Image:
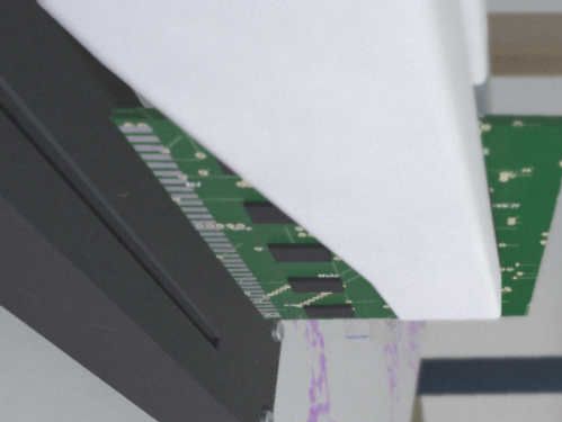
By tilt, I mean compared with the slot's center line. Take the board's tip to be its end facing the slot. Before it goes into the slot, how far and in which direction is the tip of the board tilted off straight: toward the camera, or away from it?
5° toward the camera

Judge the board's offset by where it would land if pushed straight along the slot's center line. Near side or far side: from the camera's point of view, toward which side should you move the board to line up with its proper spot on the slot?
Near side
